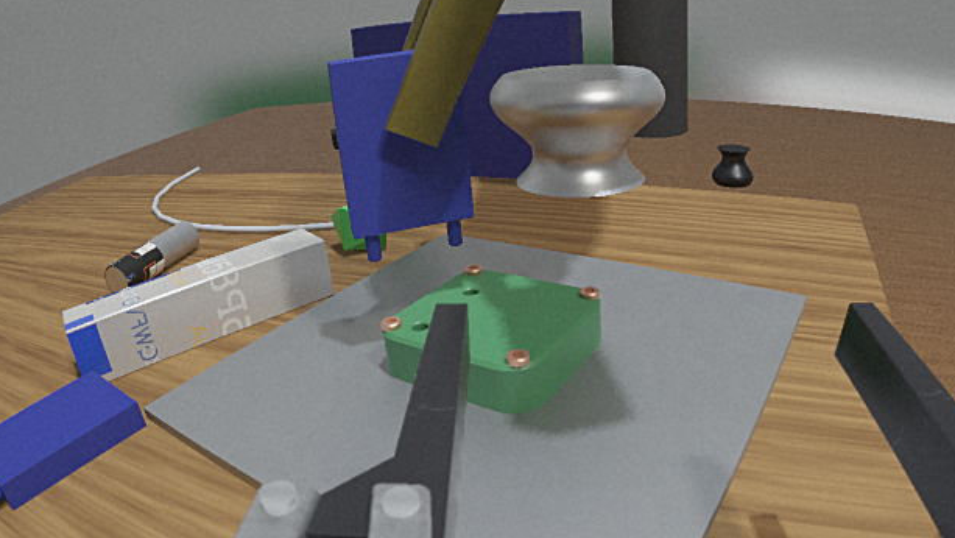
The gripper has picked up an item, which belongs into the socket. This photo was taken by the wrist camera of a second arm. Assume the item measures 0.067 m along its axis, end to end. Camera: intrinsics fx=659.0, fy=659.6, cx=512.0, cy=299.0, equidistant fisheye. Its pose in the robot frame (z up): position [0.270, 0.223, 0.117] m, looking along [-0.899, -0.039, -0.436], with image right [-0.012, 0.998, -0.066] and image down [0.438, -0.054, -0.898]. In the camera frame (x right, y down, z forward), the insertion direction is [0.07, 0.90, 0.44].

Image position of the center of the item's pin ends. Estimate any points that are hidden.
[415, 252]
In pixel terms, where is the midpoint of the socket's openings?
[446, 308]
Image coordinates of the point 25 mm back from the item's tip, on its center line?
[407, 181]
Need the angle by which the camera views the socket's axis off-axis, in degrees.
64.0
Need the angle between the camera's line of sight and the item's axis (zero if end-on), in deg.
69.1
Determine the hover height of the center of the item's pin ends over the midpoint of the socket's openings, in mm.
16.8
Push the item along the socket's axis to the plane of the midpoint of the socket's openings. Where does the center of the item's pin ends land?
[421, 296]
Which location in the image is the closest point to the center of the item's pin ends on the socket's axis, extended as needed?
[440, 261]
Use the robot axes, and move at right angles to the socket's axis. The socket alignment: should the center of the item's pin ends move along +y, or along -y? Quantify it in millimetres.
9.7 mm +y
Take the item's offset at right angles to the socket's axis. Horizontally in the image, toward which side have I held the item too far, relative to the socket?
The left.
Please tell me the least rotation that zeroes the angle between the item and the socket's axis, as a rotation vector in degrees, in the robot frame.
[0, 0, 0]
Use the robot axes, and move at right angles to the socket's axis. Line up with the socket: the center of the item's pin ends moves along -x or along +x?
+x
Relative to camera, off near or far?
Far
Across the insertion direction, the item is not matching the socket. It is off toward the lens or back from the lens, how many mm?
Back from the lens, 11.6 mm.
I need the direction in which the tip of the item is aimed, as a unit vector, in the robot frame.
[0.00, 0.00, -1.00]
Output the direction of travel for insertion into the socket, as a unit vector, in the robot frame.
[0.00, 0.00, -1.00]
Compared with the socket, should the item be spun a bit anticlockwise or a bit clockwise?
anticlockwise
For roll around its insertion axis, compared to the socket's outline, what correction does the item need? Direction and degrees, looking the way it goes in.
Counterclockwise 38.9°
